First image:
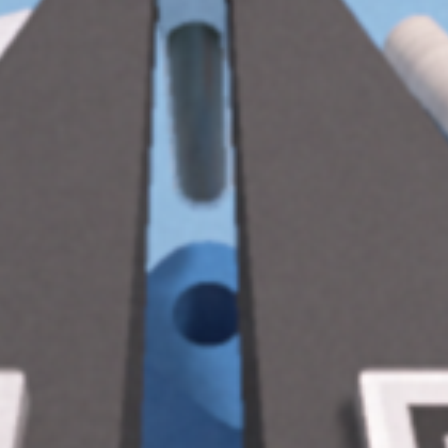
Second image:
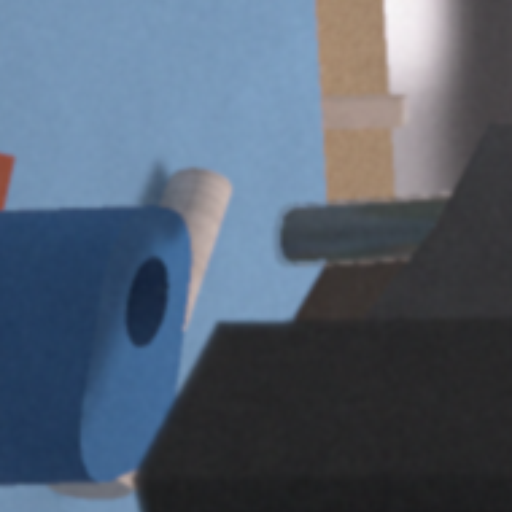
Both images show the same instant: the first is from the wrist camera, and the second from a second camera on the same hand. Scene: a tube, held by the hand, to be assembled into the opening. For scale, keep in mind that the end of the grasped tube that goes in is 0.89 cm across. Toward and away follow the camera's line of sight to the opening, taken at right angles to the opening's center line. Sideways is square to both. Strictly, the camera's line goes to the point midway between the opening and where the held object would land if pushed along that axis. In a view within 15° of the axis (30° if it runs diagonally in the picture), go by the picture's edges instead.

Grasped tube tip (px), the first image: [202, 189]
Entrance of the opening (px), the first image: [208, 313]
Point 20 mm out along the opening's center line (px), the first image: [208, 229]
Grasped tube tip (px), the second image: [282, 235]
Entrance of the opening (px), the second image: [148, 301]
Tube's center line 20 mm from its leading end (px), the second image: [420, 226]
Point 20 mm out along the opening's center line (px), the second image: [301, 296]
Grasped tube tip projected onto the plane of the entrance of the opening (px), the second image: [187, 238]
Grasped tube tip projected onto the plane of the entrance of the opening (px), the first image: [203, 245]

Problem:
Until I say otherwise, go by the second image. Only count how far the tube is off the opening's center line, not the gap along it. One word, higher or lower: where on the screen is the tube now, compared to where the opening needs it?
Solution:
higher

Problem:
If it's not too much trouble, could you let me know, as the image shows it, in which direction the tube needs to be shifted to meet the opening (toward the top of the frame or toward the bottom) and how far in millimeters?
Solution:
Toward the bottom of the frame, 7.9 mm

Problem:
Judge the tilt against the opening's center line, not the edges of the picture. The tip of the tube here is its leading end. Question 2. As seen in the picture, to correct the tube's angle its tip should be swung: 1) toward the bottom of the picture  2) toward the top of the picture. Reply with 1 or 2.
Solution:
2

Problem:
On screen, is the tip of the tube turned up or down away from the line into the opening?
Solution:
down

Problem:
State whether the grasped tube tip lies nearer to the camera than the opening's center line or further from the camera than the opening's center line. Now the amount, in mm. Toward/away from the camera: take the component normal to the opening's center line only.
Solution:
Further, 9.0 mm

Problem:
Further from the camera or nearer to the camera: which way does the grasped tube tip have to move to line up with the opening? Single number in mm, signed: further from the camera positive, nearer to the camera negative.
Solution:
-9.0

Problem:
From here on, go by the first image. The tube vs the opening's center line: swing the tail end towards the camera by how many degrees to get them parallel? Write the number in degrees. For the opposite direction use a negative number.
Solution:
1
